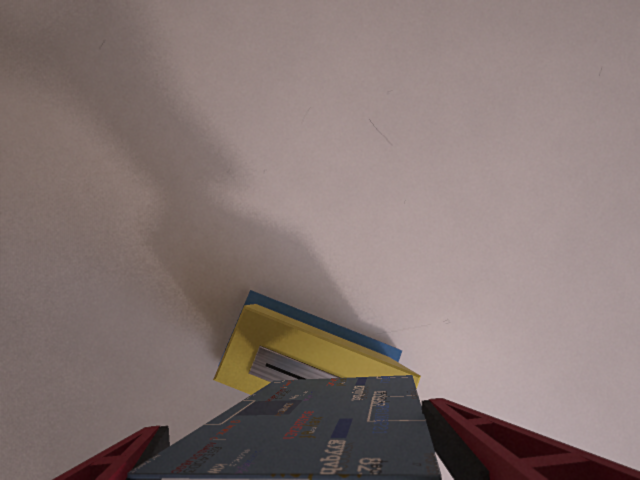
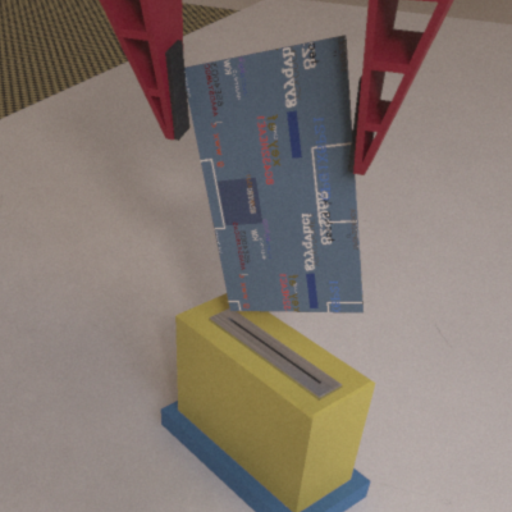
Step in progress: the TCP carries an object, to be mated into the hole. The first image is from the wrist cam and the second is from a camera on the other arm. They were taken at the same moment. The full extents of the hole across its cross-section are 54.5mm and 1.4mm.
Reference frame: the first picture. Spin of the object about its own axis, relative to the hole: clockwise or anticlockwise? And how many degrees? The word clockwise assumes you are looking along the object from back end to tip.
anticlockwise, 26 degrees
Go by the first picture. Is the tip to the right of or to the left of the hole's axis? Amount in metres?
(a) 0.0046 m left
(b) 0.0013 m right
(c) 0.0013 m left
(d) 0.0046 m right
d
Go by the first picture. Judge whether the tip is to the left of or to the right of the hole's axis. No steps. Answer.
right
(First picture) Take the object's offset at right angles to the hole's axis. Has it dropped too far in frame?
No
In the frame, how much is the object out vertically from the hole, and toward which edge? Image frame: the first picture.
6.7 mm, toward the top edge
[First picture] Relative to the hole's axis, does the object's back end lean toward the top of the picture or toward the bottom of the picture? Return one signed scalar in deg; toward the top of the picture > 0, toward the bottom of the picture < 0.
1
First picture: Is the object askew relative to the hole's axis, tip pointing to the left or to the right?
right
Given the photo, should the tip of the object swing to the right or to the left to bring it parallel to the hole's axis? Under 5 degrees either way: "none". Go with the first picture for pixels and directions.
left
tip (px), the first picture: [341, 378]
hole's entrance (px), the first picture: [325, 388]
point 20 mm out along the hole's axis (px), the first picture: [330, 401]
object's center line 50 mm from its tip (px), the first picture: [315, 415]
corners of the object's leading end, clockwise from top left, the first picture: [277, 380], [408, 375], [408, 377], [277, 382]
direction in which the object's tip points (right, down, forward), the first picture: [0.19, 0.17, 0.97]
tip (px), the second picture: [293, 311]
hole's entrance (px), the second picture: [271, 348]
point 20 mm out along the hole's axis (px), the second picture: [276, 304]
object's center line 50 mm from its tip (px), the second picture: [275, 176]
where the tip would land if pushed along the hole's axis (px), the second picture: [289, 343]
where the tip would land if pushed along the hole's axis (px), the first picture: [336, 371]
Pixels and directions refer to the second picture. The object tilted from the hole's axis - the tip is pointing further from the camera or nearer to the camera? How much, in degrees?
nearer, 7 degrees
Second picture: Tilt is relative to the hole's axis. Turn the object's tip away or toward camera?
away
